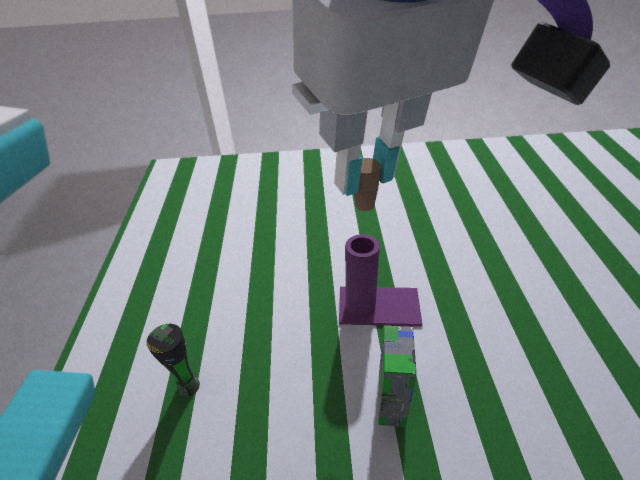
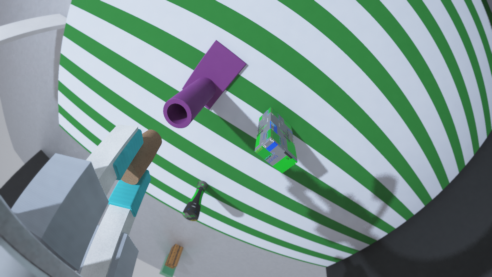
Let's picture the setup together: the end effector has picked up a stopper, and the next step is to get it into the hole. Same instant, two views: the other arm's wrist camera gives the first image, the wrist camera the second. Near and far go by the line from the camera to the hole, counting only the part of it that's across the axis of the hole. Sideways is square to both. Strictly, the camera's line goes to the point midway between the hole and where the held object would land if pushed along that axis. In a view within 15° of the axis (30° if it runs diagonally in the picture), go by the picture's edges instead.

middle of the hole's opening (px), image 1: [362, 245]
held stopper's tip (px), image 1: [364, 205]
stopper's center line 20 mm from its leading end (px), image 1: [365, 181]
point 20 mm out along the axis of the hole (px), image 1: [363, 225]
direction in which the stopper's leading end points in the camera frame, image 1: [0.04, 0.74, 0.67]
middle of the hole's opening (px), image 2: [176, 114]
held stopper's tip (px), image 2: [153, 138]
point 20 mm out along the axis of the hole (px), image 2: [165, 125]
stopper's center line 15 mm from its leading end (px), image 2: [140, 152]
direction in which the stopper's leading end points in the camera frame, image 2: [0.12, -0.51, 0.85]
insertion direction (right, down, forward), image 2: [0.12, -0.51, 0.85]
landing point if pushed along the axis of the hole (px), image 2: [177, 113]
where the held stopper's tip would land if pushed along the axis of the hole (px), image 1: [363, 245]
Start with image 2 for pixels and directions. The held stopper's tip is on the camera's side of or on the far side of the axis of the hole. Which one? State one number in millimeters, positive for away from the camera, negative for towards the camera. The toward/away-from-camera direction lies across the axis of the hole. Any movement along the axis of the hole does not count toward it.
-0.9
